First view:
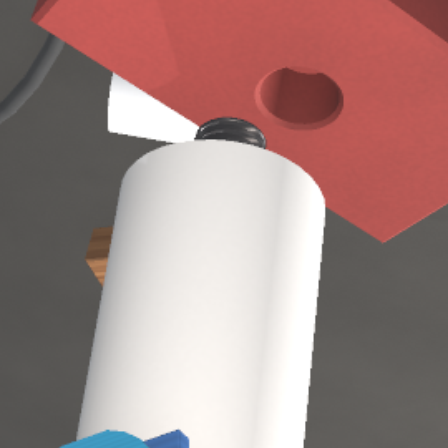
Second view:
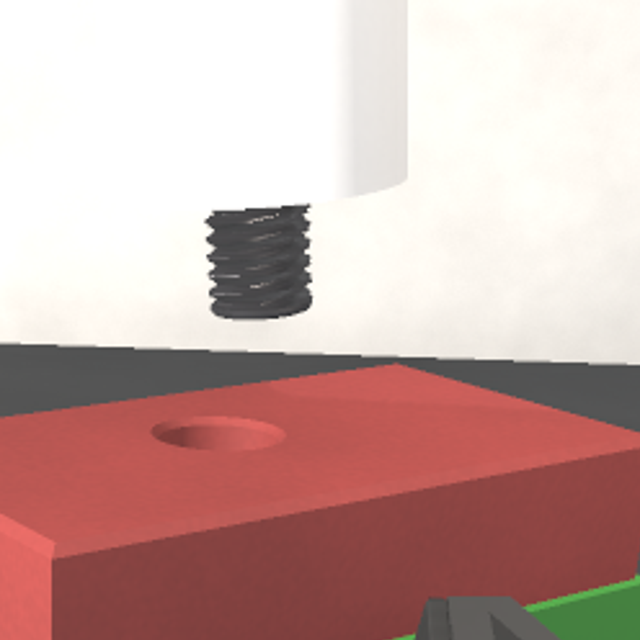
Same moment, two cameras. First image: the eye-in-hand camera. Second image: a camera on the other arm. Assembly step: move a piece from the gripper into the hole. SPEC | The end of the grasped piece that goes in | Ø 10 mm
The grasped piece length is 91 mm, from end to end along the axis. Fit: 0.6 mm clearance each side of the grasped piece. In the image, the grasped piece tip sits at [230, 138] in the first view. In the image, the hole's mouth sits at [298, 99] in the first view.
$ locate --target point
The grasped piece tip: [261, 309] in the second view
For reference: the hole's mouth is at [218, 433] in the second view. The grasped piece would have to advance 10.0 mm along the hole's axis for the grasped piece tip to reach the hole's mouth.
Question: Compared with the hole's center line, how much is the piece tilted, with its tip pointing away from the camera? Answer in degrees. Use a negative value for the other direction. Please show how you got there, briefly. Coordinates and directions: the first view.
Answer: If it were straight, the piece would be seen about 47° from end-on
It's seen about 52° from end-on
Its rear end leans 52 - 47 = 5° away from the camera, so its tip points toward the camera
Answer: -5
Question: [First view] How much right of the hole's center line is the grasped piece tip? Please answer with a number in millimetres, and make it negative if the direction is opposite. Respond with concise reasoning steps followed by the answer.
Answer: Tip at [230, 138], hole at [298, 99]
Gap along the axis ≈ 10.0 mm
Pushed straight in, it lands at [241, 86]
Its miss has a component of 58.5 px left
Scale that way ≈ 7.08 px/mm
Offset = 58.5 / 7.08 = 8.3 mm
Answer: -8.3
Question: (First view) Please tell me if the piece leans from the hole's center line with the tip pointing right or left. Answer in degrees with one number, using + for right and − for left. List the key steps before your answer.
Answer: Tip at [230, 138]
30 mm back along its center line: [205, 327]
If it were straight, that would be at [193, 315]
The difference has a component of 13.9 px right
At about 8.07 px/mm, that's 13.9 / 8.07 = 1.7 mm
Its rear end leans asin(1.7 / 30) = 3° that way, so its tip points left
Answer: -3
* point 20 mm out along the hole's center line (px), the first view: [280, 206]
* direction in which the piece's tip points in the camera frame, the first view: [0.14, -0.85, 0.51]
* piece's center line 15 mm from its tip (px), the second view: [254, 140]
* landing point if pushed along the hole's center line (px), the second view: [255, 414]
